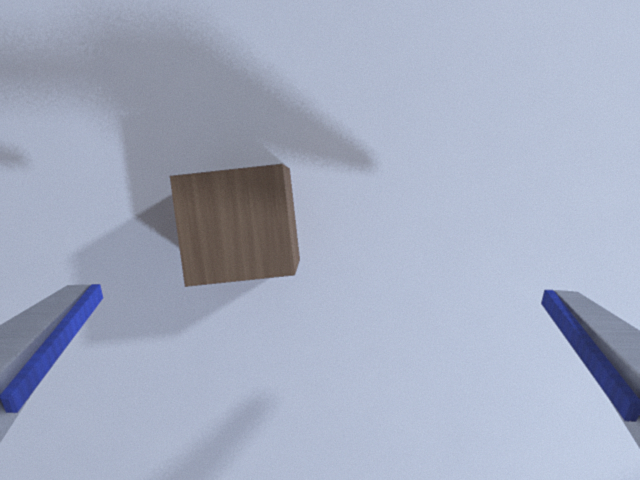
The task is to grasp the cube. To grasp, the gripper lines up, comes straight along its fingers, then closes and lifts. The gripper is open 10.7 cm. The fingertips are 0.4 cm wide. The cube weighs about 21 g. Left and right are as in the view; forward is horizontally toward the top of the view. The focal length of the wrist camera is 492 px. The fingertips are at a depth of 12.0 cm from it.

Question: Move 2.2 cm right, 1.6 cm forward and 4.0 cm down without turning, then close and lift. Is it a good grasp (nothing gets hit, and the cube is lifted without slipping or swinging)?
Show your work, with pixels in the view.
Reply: Open fingertips: (223, 215) and (556, 219)
Their height above the table: 1.8 cm
Way in: a finger hits the cube at (207, 242).
Answer: No.
